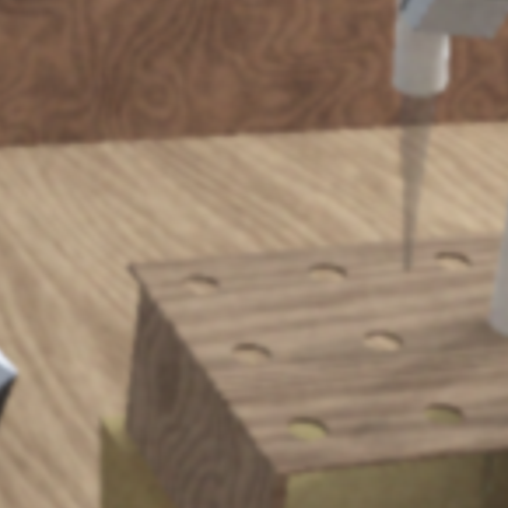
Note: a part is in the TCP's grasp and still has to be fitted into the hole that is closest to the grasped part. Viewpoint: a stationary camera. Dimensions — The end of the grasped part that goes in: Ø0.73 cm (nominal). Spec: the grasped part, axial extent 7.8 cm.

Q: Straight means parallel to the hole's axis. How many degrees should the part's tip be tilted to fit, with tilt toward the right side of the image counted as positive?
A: -4°
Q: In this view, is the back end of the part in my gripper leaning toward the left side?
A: Yes
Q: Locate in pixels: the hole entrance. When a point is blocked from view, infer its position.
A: (383, 340)
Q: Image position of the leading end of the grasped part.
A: (406, 270)
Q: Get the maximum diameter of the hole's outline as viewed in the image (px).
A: 40
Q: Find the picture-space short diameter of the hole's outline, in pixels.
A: 19
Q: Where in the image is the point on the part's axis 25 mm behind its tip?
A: (413, 163)
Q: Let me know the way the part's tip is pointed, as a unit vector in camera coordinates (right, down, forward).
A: [0.03, 0.91, 0.42]
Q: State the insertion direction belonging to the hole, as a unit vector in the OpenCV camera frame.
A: [-0.03, 0.88, 0.48]
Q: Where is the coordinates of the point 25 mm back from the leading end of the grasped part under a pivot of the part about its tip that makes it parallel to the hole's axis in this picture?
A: (422, 166)
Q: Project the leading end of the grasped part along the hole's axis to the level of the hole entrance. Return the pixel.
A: (396, 337)
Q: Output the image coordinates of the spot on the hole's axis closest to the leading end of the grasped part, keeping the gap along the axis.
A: (393, 273)
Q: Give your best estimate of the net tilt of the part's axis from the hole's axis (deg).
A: 5
